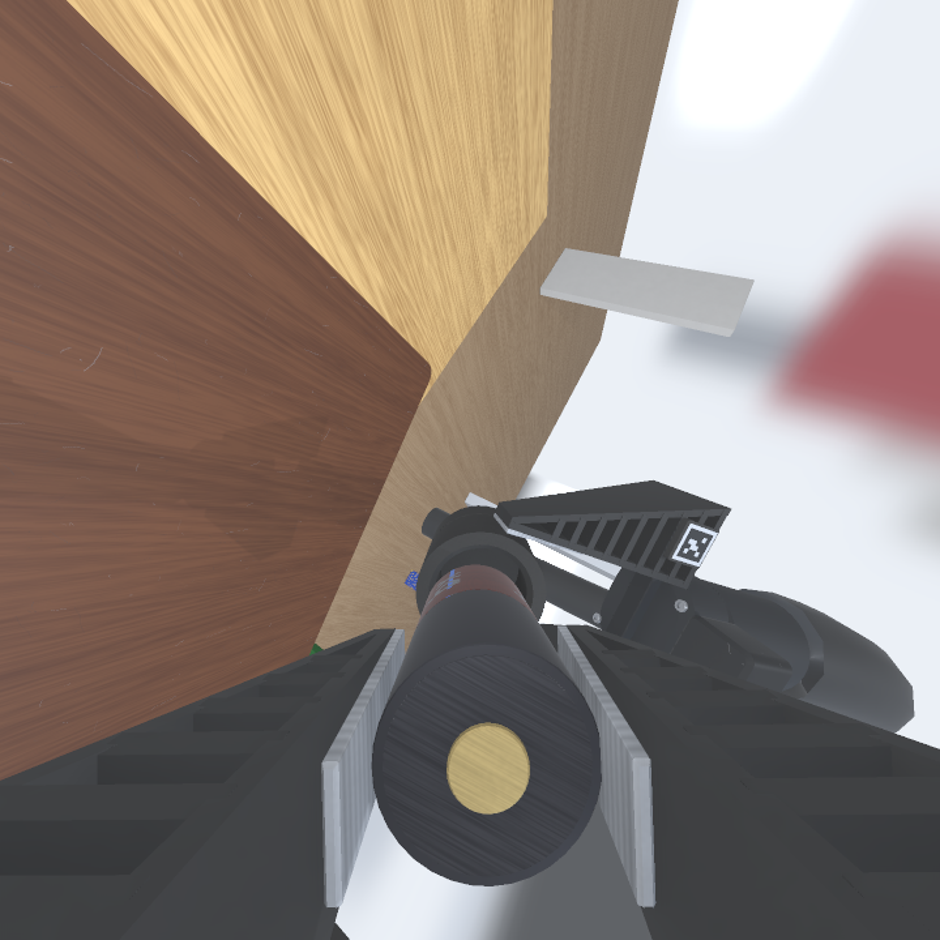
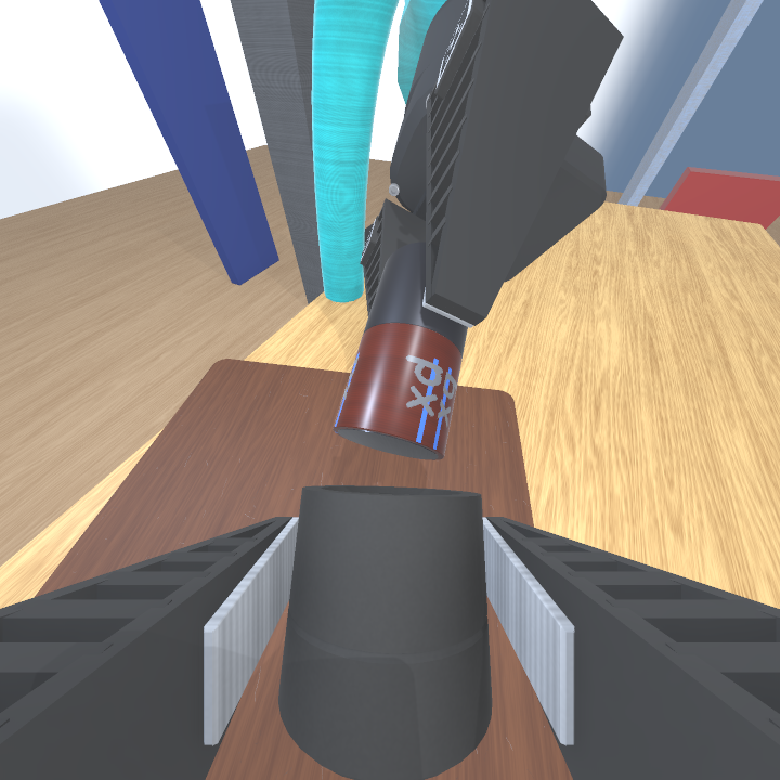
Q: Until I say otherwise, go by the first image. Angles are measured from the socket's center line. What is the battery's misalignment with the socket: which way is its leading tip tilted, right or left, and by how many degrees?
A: Left, 2 degrees

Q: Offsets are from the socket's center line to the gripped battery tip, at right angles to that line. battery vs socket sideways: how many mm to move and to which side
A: 2.0 mm, right

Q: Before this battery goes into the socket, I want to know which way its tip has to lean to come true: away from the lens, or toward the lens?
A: Toward the lens

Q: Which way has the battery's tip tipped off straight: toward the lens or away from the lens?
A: Away from the lens, by 12°.

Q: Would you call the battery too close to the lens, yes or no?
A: No

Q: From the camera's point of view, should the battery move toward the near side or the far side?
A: Toward the near side.
